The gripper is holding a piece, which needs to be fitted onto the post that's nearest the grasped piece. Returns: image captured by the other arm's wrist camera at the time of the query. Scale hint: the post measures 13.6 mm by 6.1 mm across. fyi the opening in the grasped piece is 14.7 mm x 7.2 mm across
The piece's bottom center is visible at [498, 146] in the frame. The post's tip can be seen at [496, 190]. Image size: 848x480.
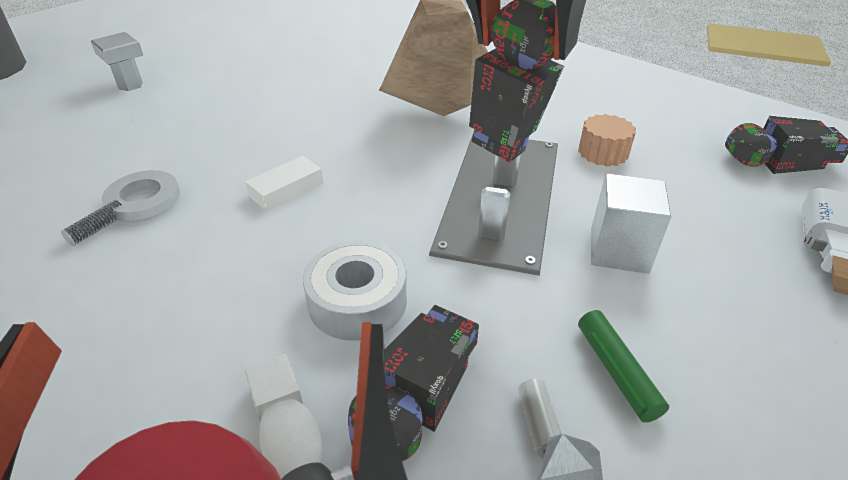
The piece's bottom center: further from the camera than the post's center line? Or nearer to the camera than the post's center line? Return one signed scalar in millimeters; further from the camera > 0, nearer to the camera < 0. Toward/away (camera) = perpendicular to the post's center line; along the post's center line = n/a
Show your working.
Bottom at [498, 146], post at [496, 190]
Gap along the axis ≈ 25.4 mm
Pushed straight on, it lands at [493, 192]
Its miss has a component of 2.9 px nearer to the camera
Scale that way ≈ 1.25 px/mm
Offset = 2.9 / 1.25 = 2.3 mm
Answer: -2.3

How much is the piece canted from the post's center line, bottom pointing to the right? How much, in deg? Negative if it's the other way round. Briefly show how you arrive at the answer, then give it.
Bottom at [498, 146]
50 mm back along its center line: [527, 38]
If it were straight, that would be at [510, 33]
The difference has a component of 17.0 px to the right
At about 2.67 px/mm, that's 17.0 / 2.67 = 6.4 mm
Its tail end leans asin(6.4 / 50) = 7° that way, so its bottom points to the left
Answer: -7

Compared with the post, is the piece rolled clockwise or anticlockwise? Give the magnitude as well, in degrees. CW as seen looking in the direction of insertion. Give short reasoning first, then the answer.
Across its bottom, its midline runs from [478, 135] to [517, 157]
Matched to the post, that would run from [475, 140] to [521, 152]
So it's rolled about 24° clockwise
Answer: 24° clockwise

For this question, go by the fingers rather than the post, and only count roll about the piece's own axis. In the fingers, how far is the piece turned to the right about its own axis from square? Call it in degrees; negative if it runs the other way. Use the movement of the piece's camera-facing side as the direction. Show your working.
Across its bottom, its midline runs from [478, 135] to [517, 157]
Square in the fingers, that would run from [477, 136] to [519, 155]
So it's rolled about 6° to the left
Answer: -6

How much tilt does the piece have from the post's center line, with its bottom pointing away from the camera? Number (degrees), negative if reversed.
3

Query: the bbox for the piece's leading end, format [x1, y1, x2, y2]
[470, 129, 525, 163]

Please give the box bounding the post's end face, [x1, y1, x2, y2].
[485, 187, 507, 193]

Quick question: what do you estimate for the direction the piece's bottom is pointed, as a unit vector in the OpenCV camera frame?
[-0.12, 0.70, 0.71]

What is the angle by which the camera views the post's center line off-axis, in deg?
54

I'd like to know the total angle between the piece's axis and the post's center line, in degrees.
8
